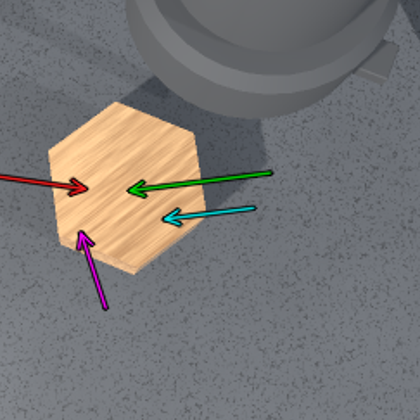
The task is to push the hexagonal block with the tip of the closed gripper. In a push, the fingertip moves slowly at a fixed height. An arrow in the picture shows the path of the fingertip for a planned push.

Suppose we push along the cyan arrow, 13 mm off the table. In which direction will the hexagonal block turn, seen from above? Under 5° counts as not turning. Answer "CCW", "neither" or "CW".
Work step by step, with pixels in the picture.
The push goes from [253, 208] to [165, 219].
In the picture, it goes mostly left.
The center of mass is at [124, 190].
The push's line passes below the center of mass.
Pushing left, below the center of mass, turns it clockwise.
Answer: CW
